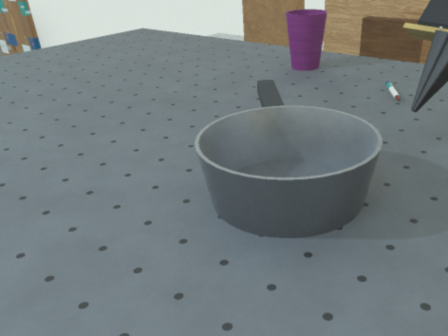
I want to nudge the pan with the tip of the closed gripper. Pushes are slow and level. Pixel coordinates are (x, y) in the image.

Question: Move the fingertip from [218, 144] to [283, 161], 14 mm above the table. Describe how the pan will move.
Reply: It slides, and turns clockwise by about 35° (seen from above).
